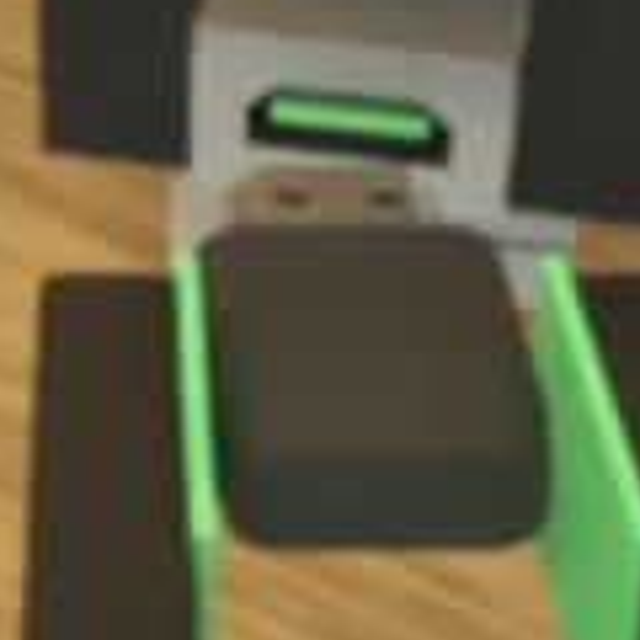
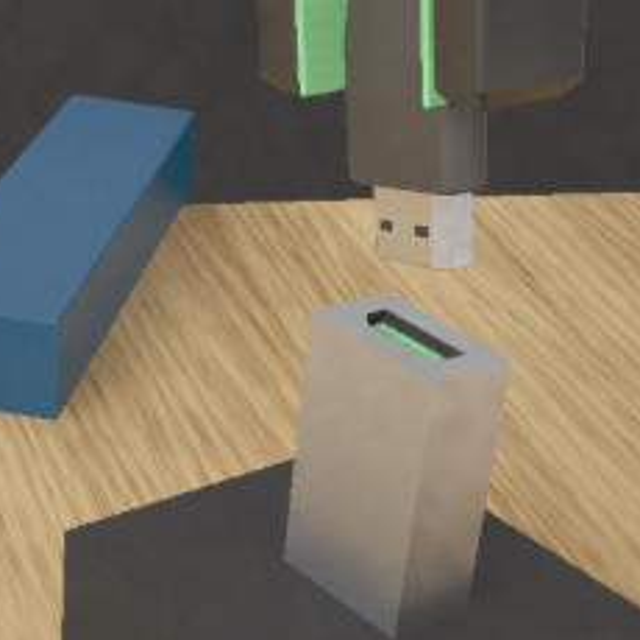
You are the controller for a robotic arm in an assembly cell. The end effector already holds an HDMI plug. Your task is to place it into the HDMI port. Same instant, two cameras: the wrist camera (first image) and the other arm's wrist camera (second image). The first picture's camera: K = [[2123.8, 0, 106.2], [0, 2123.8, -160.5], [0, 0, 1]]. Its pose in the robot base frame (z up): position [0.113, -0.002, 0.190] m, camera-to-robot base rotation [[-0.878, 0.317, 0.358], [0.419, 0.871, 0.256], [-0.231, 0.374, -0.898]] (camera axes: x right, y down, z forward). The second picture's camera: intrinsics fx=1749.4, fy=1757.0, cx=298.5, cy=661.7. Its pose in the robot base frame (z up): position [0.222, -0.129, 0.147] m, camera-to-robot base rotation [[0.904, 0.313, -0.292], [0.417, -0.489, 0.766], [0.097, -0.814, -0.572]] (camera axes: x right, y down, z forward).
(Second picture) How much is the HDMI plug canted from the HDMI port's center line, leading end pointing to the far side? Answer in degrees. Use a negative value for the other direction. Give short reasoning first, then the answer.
If it were straight, the HDMI plug would be seen about 68° from end-on
It's seen about 78° from end-on
Its rear end leans 78 - 68 = 10° to the far side, so its leading end points to the near side
So: -10
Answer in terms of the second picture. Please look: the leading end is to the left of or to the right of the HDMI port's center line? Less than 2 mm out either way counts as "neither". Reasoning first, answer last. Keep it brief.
Leading end at [418, 261], HDMI port at [409, 335]
Gap along the axis ≈ 9.7 mm
Pushed straight in, it lands at [407, 335]
Its miss has a component of 1.9 px left
Scale that way ≈ 8.11 px/mm
Offset = 1.9 / 8.11 = 0.2 mm
So: neither
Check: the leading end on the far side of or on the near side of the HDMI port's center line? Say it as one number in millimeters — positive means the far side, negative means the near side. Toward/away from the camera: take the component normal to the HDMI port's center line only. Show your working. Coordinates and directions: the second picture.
The second picture: leading end at [418, 261], HDMI port at [409, 335]
The first picture: leading end at [330, 193], HDMI port at [348, 125]
Let g be the gap along the axis, d the offset away from the second picture's camera, and s the offset to the right in the second picture
s ≈ -0.2 mm
In the second picture it looks 8.8 mm out along the axis: 0.91 g + 0.41 d = 8.8
In the first picture it looks 0.0 mm across the axis (right is positive): 0.81 d - 0.59 s = 0.0
Solving: g = 9.7 mm, d = -0.1 mm
So: -0.1
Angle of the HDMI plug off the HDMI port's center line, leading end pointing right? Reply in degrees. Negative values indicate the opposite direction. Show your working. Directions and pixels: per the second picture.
Leading end at [418, 261]
20 mm back along its center line: [414, 87]
If it were straight, that would be at [442, 94]
The difference has a component of 29.1 px left
At about 8.73 px/mm, that's 29.1 / 8.73 = 3.3 mm
Its rear end leans asin(3.3 / 20) = 9° that way, so its leading end points right
So: 9
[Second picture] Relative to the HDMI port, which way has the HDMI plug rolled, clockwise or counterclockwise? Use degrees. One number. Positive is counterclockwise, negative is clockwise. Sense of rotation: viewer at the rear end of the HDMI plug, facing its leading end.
0
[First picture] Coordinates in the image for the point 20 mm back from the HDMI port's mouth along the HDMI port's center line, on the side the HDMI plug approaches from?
[307, 283]
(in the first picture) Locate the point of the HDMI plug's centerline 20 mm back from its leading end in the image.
[363, 377]
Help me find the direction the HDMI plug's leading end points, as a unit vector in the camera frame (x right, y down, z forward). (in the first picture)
[0.00, -0.38, 0.92]
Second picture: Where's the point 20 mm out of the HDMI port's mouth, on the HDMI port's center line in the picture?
[432, 177]
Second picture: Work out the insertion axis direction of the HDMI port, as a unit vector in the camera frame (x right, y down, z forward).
[-0.10, 0.81, 0.57]
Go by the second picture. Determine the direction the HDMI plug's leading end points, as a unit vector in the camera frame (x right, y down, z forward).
[0.05, 0.91, 0.42]
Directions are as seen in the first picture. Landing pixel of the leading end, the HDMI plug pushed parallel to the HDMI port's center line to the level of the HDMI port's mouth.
[348, 122]
